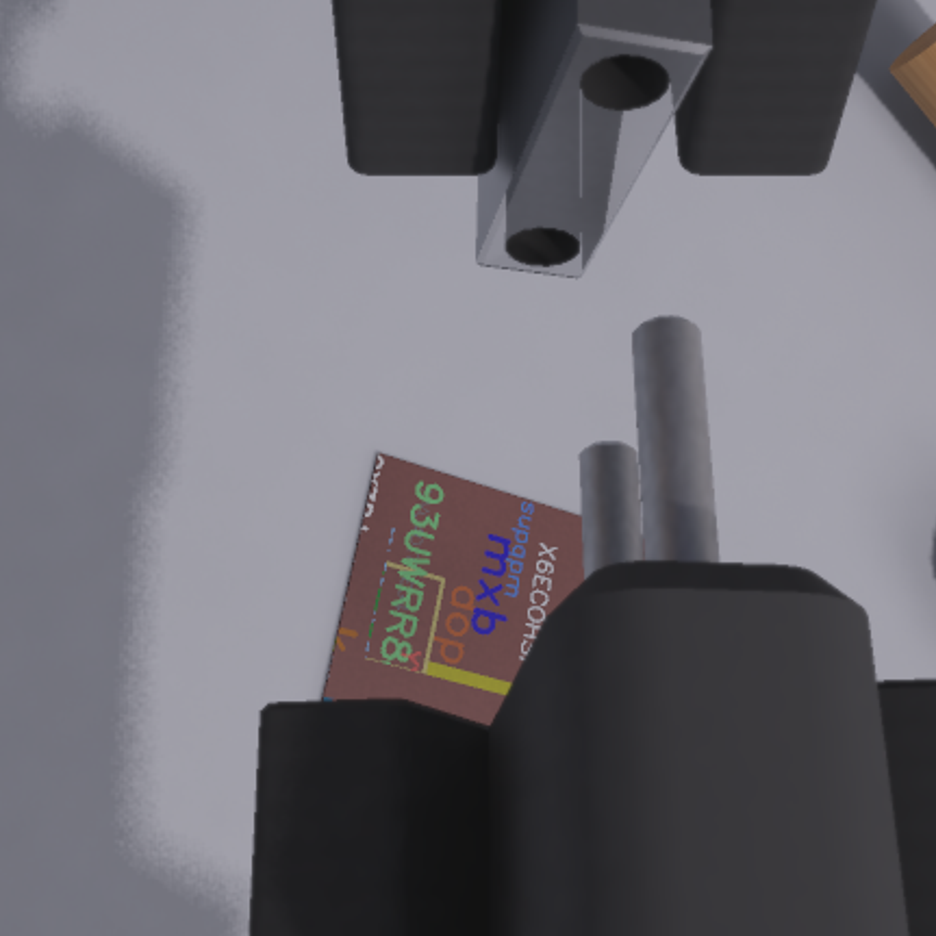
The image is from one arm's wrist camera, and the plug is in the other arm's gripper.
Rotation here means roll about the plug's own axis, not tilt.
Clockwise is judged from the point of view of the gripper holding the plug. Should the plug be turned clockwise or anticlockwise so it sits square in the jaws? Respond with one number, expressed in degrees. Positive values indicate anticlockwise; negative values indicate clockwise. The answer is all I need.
25.3
